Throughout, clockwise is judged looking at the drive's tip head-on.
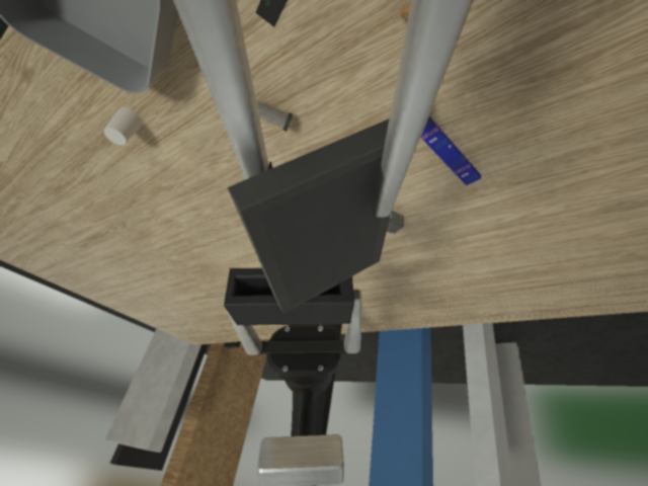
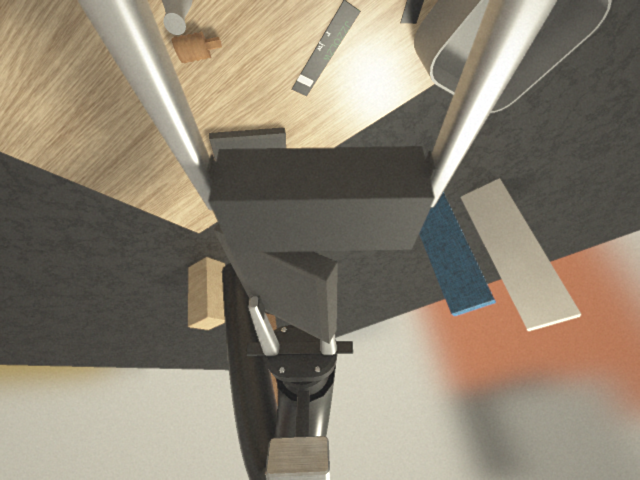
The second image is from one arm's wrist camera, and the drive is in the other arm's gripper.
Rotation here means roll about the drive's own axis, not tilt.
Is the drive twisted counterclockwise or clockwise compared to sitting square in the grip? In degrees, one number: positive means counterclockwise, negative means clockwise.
-28.8

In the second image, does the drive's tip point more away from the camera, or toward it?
toward
